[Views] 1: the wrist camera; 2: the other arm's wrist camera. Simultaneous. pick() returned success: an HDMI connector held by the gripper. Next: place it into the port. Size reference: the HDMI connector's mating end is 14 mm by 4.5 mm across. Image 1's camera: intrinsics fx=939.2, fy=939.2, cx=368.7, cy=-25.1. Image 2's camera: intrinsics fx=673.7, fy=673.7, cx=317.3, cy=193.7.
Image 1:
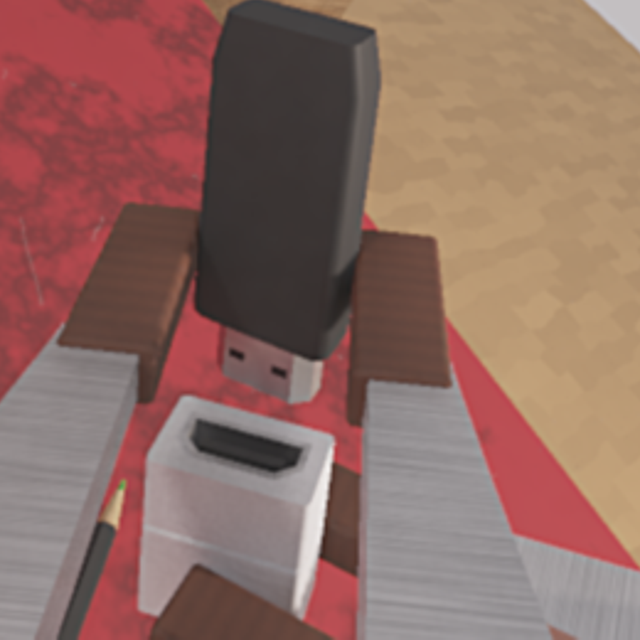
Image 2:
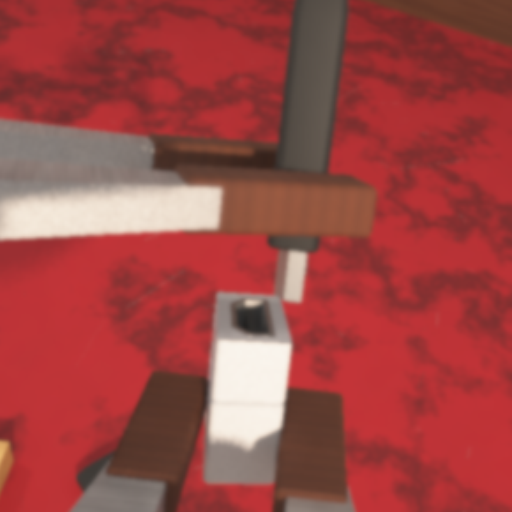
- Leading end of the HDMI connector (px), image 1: (263, 379)
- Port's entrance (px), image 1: (242, 447)
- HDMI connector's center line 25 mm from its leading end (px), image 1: (281, 212)
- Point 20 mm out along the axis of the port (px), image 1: (256, 314)
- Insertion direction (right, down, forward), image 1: [-0.12, 0.95, 0.29]
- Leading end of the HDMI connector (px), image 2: (289, 287)
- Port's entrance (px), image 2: (251, 316)
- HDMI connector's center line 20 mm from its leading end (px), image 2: (303, 172)
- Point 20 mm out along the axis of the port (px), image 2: (263, 202)
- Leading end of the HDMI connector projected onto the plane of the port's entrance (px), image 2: (285, 318)
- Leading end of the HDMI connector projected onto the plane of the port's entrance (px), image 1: (259, 415)

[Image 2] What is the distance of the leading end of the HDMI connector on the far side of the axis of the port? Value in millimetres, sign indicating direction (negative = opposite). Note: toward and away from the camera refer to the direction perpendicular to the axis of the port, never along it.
0.5

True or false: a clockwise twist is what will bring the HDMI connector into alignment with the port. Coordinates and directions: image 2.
False

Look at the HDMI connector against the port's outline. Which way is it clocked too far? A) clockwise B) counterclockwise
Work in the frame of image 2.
A

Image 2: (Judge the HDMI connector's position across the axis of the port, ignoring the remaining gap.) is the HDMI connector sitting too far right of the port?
yes

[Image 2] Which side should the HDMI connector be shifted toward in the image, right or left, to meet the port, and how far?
Left, 5.9 mm

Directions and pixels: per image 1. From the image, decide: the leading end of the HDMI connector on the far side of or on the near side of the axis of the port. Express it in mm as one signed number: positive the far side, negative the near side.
5.6

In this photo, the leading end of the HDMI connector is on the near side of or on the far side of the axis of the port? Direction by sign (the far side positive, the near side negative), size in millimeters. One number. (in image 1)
5.6
